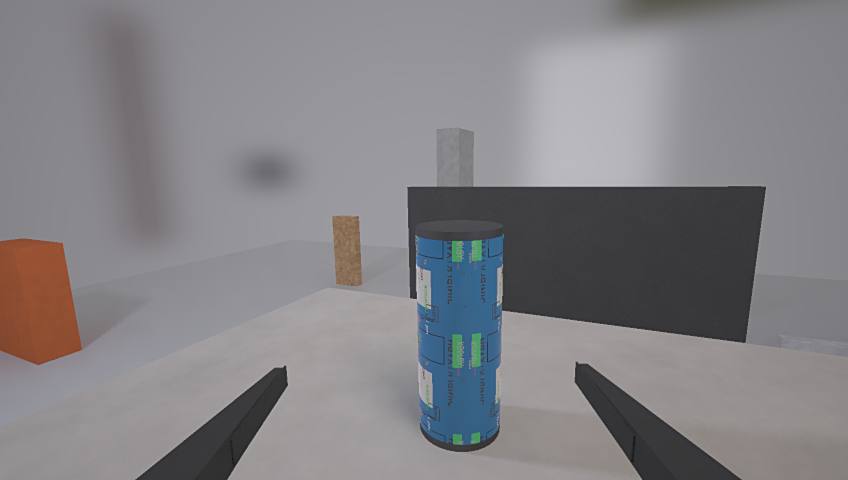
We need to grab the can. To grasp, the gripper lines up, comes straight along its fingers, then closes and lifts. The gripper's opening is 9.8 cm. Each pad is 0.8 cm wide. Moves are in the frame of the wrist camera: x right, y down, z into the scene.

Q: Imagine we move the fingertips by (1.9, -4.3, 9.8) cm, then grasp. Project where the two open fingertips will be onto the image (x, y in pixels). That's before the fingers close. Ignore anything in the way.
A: (377, 245) and (543, 242)

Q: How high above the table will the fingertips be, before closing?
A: 12.4 cm

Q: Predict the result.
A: It's held firmly, and lifts cleanly.

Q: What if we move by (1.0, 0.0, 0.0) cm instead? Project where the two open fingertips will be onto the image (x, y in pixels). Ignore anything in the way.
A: (315, 375) and (603, 371)

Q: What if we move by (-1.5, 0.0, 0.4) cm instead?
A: (248, 371) and (528, 368)

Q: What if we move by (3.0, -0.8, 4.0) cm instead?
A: (385, 324) and (606, 321)

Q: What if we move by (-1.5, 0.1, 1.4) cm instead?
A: (259, 365) and (519, 361)
